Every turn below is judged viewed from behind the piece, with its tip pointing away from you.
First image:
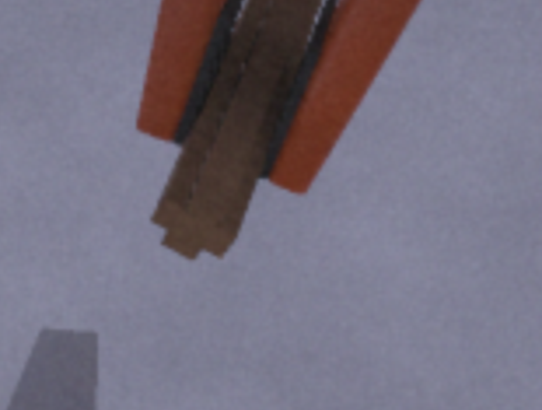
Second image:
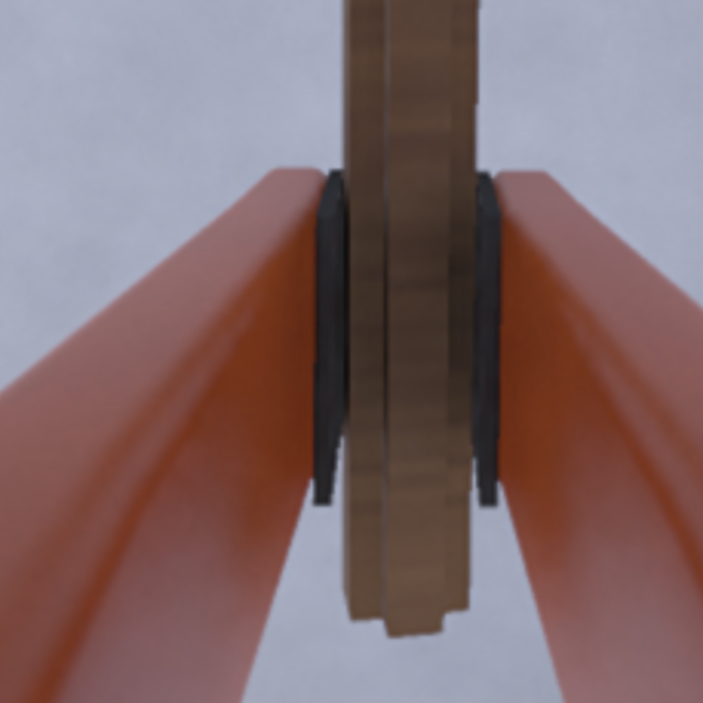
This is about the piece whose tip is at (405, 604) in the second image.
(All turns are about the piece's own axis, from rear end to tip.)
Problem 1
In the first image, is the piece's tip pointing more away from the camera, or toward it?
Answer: Toward
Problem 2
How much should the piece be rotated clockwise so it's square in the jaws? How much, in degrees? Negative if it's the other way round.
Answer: 10
